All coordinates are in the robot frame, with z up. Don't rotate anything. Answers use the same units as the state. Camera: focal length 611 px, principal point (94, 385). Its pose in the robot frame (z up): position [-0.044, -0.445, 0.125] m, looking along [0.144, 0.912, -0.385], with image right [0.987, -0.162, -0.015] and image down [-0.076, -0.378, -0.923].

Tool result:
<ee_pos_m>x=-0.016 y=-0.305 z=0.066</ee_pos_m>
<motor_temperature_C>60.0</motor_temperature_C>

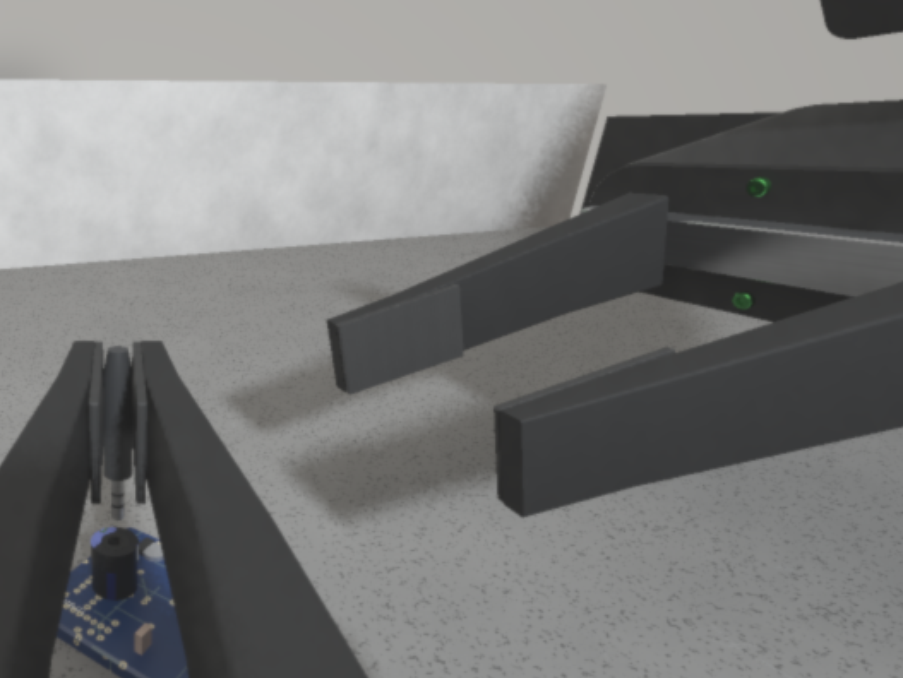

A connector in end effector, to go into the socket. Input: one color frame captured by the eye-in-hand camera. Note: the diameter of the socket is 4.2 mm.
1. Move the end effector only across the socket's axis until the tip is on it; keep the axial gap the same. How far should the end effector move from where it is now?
x=-0.001 y=0.000 z=0.000

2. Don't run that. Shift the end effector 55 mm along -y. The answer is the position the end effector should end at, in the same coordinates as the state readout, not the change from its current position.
x=-0.016 y=-0.360 z=0.066
